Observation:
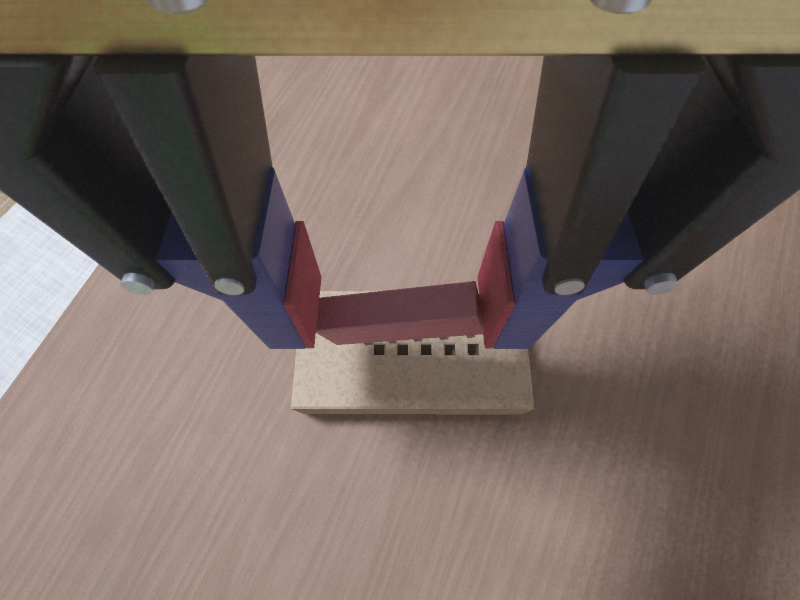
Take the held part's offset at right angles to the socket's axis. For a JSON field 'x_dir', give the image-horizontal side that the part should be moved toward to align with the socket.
right
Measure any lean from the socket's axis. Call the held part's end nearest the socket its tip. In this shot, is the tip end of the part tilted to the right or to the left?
It's tilted to the right.
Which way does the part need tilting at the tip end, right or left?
Left
